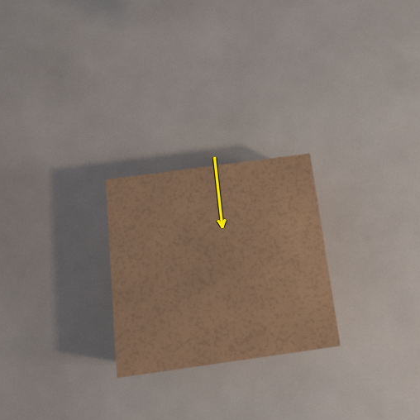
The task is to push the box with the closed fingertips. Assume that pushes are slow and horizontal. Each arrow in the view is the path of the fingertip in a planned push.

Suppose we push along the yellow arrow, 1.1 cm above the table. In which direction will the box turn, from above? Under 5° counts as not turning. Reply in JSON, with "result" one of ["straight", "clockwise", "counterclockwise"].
{"result": "straight"}
